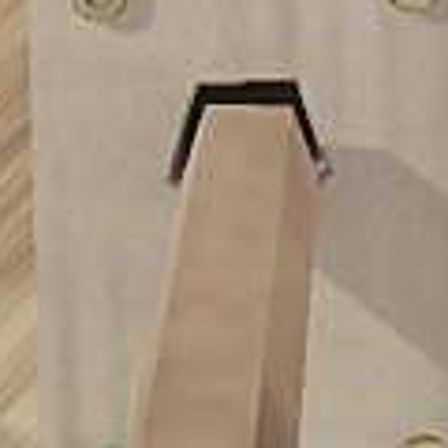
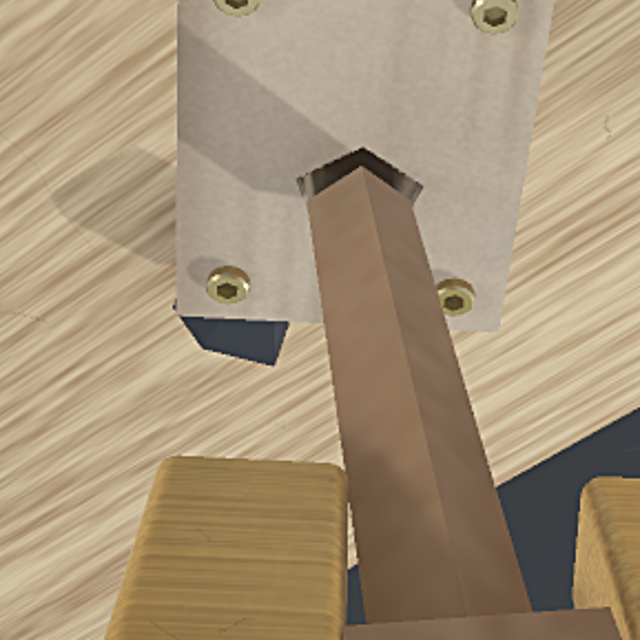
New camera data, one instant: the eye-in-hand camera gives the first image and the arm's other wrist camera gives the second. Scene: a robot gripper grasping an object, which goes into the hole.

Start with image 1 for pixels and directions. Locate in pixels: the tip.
(250, 158)
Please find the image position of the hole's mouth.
(248, 151)
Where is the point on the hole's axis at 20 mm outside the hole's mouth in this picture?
(263, 215)
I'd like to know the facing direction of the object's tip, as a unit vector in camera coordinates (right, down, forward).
[0.10, -0.28, 0.95]
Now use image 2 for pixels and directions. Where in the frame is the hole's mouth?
(358, 197)
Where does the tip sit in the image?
(357, 216)
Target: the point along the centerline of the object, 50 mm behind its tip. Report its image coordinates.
(441, 608)
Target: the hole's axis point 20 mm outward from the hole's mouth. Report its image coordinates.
(350, 359)
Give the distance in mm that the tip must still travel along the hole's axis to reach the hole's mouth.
3 mm
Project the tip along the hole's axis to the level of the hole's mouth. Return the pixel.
(358, 198)
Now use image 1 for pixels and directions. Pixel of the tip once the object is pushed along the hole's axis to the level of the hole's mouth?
(248, 151)
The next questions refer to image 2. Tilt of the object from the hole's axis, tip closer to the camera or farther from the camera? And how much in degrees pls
Farther, 15°
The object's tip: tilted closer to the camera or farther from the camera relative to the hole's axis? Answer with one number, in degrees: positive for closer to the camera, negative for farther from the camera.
-15
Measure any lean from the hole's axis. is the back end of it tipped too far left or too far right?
right
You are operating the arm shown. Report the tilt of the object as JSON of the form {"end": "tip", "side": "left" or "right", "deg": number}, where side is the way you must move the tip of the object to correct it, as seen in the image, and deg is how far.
{"end": "tip", "side": "right", "deg": 8}
